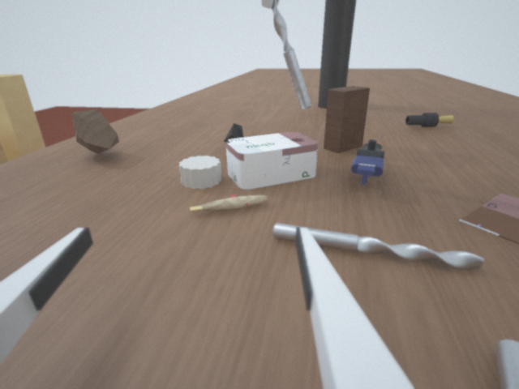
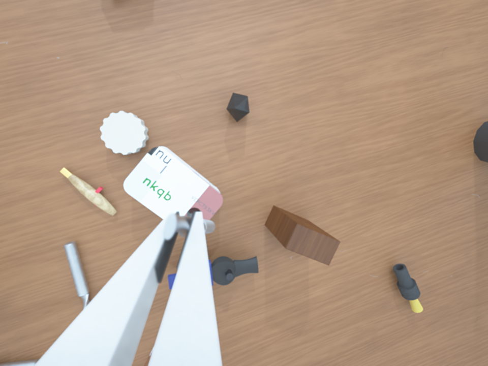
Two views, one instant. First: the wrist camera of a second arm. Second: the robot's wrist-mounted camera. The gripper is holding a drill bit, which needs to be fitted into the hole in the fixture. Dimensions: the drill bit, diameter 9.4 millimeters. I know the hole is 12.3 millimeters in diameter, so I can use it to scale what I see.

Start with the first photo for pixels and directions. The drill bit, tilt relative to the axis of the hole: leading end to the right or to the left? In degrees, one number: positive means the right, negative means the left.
20
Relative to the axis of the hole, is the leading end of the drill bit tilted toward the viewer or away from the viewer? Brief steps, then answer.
If it were straight, the drill bit would be seen about 80° from end-on
It's seen about 76° from end-on
Its rear end leans 80 - 76 = 4° toward the viewer, so its leading end points away from the viewer
Answer: away
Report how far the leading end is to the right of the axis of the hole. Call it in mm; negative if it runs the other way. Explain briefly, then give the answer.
Leading end at [306, 107], hole at [297, 139]
Gap along the axis ≈ 26.5 mm
Pushed straight in, it lands at [304, 137]
Its miss has a component of 7.0 px to the right
Scale that way ≈ 1.12 px/mm
Offset = 7.0 / 1.12 = 6.2 mm
Answer: 6.2
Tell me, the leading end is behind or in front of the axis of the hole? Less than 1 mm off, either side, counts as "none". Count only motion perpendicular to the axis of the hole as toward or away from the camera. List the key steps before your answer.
The first photo: leading end at [306, 107], hole at [297, 139]
The second photo: leading end at [209, 226], hole at [194, 214]
Let g be the gap along the axis, d the offset away from the first photo's camera, and s the offset to the right in the first photo
s ≈ 6.2 mm
In the first photo it looks 28.0 mm out along the axis: 0.96 g + 0.27 d = 28.0
In the second photo it looks 10.8 mm across the axis (right is positive): 0.94 d + 0.33 s = 10.8
Solving: g = 26.5 mm, d = 9.3 mm
Answer: behind
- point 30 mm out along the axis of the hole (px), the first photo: [299, 105]
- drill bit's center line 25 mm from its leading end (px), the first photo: [297, 79]
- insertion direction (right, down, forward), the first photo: [0.01, 0.90, 0.43]
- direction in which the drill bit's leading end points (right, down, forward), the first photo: [0.36, 0.83, 0.42]
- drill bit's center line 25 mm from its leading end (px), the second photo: [204, 226]
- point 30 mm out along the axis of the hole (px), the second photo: [194, 225]
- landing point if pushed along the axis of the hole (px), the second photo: [207, 217]
